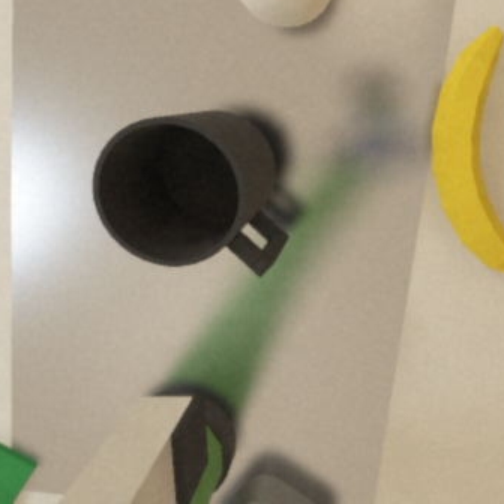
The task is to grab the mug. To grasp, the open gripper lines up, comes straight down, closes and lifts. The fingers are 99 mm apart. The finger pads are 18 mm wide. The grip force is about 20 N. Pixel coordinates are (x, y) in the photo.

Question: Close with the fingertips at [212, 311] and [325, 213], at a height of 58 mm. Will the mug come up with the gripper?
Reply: Yes.
